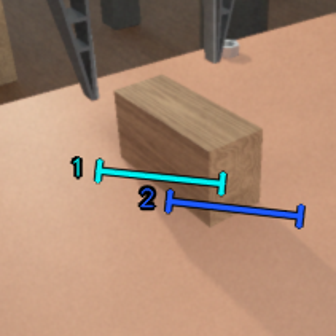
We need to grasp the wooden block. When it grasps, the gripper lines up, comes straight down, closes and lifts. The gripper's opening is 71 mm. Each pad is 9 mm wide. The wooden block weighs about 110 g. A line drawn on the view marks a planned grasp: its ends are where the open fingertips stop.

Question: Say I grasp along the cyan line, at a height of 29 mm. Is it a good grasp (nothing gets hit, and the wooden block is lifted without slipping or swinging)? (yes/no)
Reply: no
